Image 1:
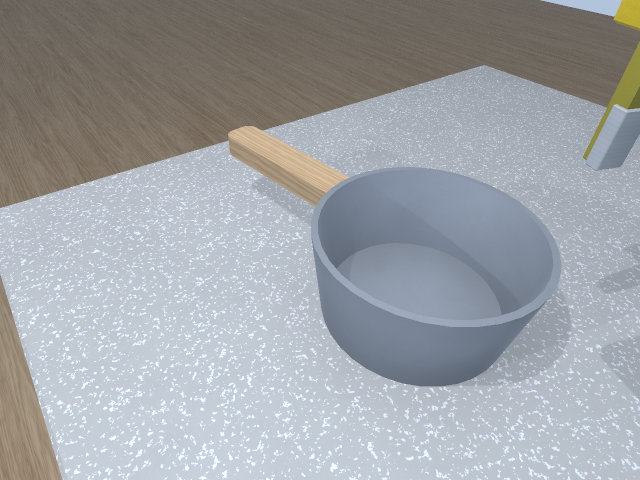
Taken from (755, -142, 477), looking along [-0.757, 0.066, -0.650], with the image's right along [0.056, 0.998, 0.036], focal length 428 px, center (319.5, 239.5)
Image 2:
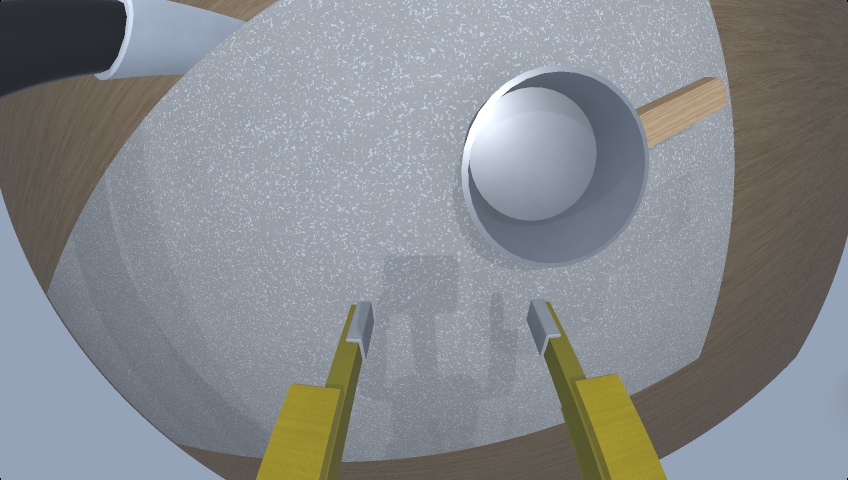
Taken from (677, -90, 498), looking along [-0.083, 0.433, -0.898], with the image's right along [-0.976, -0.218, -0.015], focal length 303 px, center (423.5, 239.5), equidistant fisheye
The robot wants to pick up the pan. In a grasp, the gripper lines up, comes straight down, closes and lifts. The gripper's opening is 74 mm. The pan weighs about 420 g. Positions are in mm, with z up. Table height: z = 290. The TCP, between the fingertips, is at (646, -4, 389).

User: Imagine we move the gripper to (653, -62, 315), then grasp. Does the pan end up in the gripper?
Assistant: Yes
